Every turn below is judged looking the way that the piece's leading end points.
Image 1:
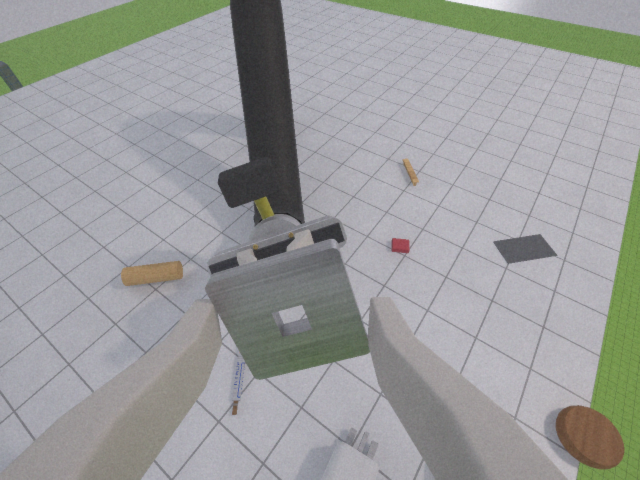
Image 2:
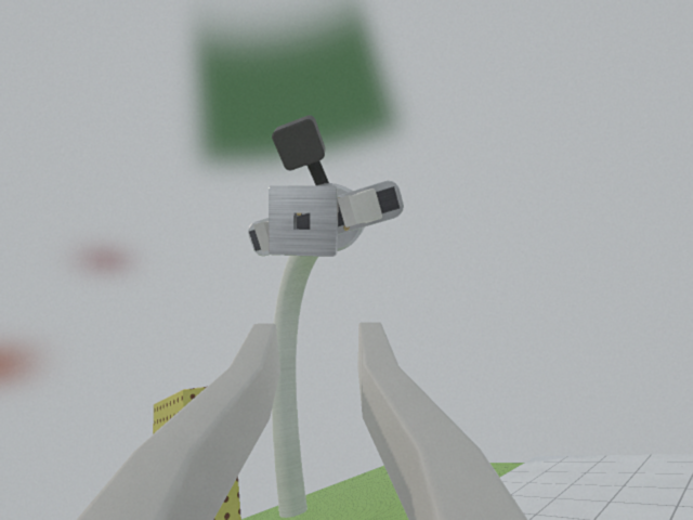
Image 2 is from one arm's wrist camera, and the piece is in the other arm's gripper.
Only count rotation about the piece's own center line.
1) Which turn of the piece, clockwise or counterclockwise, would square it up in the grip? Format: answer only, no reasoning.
Clockwise
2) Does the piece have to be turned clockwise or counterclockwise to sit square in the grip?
Clockwise
